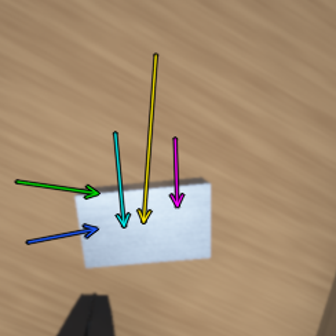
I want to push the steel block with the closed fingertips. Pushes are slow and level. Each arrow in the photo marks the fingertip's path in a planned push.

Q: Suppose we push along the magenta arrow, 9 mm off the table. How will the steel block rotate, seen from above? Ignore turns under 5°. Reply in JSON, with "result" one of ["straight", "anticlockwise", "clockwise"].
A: {"result": "clockwise"}
